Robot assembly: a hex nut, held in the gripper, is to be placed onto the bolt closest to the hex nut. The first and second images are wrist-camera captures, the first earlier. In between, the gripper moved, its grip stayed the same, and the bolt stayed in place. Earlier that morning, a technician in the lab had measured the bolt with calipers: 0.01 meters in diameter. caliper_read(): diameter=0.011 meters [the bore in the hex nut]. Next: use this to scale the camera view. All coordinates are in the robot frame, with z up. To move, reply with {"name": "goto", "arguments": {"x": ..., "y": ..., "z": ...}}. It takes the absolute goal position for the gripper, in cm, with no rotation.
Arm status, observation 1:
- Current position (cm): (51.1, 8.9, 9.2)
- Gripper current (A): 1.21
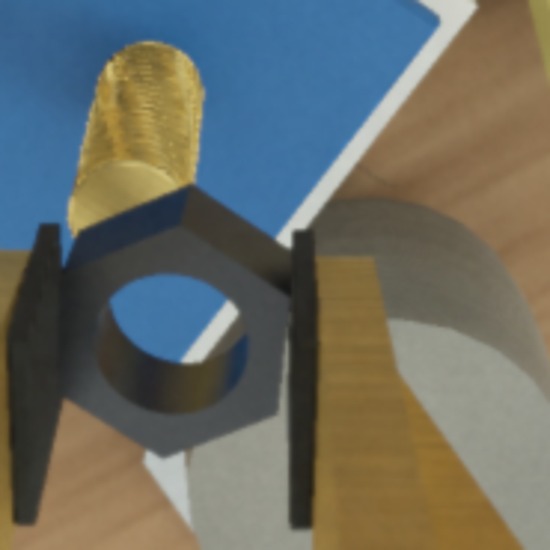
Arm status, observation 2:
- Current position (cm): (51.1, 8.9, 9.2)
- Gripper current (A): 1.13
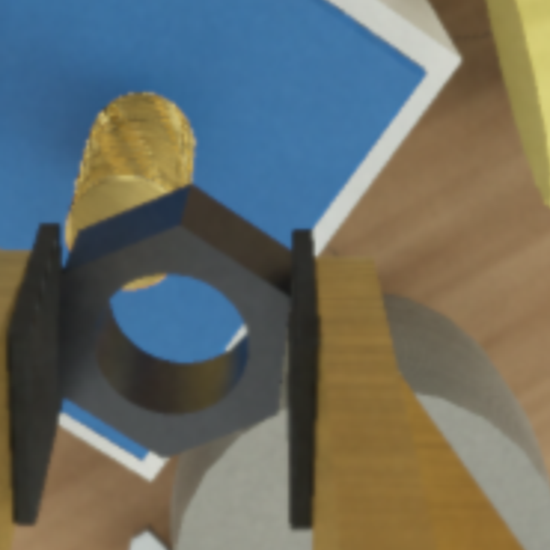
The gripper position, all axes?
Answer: (51.1, 8.9, 9.2)
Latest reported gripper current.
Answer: 1.13 A
